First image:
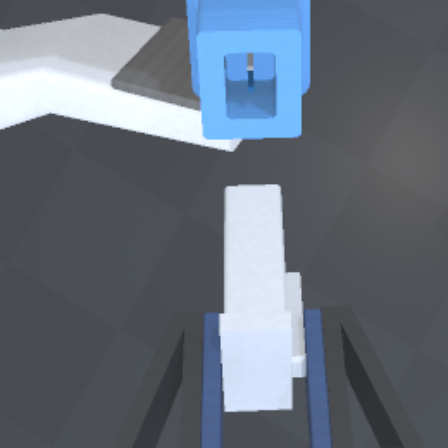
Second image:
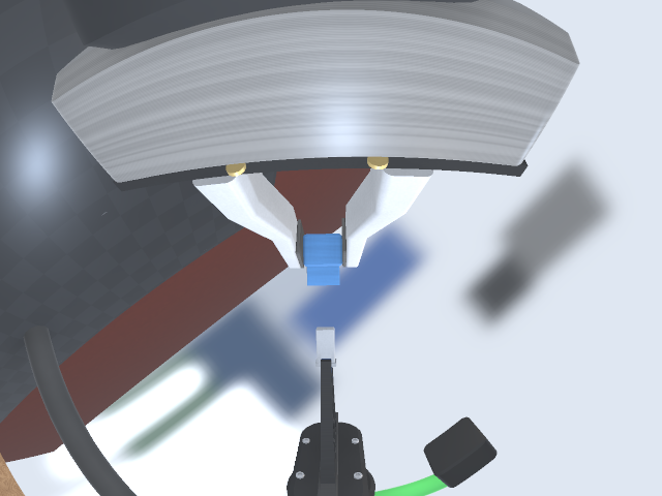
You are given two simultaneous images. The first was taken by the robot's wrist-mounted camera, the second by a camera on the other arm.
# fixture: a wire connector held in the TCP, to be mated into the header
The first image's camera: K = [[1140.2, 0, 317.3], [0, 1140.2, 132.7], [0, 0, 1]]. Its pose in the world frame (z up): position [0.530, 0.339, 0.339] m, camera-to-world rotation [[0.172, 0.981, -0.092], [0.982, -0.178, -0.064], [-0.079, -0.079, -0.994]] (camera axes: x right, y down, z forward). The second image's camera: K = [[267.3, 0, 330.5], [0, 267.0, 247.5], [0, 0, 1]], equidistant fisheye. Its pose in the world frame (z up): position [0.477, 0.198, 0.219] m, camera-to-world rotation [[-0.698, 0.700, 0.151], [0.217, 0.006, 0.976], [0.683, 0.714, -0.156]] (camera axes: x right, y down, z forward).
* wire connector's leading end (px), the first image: (253, 217)
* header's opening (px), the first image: (250, 86)
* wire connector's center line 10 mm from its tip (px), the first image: (255, 289)
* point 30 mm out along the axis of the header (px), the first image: (254, 269)
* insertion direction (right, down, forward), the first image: [-0.06, -0.61, 0.79]
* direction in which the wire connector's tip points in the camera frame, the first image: [-0.06, -0.61, 0.79]
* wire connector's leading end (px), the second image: (325, 328)
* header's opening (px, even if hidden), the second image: (324, 283)
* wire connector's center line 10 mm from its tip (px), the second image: (325, 346)
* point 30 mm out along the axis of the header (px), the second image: (325, 342)
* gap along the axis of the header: 22.6 mm
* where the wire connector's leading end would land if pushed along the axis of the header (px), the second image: (324, 283)
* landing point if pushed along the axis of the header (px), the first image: (250, 86)
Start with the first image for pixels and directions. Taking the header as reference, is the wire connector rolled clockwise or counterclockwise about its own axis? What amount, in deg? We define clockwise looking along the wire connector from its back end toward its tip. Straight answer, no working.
0.0 deg
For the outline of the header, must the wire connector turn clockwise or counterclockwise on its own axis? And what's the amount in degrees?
0.0 deg
